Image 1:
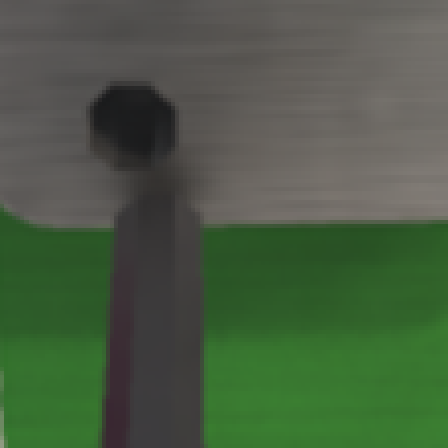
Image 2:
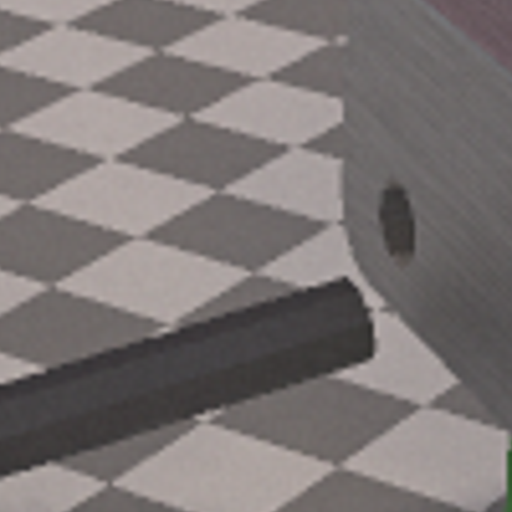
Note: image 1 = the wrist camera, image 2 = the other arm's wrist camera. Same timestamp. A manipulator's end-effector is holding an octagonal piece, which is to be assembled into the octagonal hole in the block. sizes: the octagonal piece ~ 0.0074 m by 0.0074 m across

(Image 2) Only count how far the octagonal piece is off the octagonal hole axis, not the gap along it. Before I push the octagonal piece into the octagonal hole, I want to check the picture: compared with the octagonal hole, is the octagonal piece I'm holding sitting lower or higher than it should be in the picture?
lower

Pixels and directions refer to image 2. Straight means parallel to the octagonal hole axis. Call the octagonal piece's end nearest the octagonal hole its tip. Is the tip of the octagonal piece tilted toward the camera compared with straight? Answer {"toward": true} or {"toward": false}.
{"toward": true}

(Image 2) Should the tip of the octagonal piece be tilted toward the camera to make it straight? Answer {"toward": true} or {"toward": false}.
{"toward": false}

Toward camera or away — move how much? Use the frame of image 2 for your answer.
1.6 mm toward the camera.

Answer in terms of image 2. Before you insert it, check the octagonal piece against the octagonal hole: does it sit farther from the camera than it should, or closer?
Farther

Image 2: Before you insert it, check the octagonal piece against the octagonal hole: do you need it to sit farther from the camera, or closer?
Closer

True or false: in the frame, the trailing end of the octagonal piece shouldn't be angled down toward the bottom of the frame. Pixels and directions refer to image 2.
True
